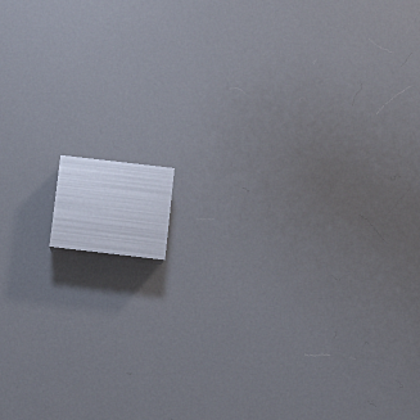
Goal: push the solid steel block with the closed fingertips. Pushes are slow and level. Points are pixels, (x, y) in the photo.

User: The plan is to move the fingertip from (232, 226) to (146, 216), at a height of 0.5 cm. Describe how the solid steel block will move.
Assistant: It slides along with almost no turn.
